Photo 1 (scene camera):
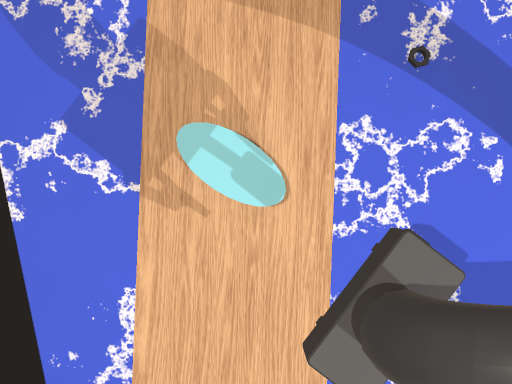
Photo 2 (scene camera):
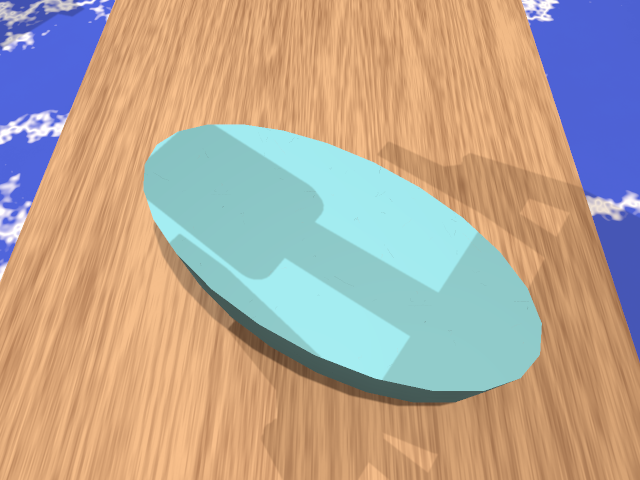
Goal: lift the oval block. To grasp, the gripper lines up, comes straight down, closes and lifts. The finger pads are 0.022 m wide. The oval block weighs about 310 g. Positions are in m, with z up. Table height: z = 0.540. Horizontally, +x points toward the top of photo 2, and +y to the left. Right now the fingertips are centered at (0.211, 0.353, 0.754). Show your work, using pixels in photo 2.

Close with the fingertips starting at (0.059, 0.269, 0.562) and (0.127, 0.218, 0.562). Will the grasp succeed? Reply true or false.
Open fingertips: (186, 280) and (318, 142)
Their height above the table: 0.022 m
Way in: clear.
The fingers overlap it by 0.010 m from their tips.
Width at the pads: 0.077 m
Once gripped, the pads press on it about 5° from head-on.
Weight: about 310 g
Center of mass: (322, 253), 0.033 m horizontally from the middle of where it's gripped
The pads can hold that.
Answer: true
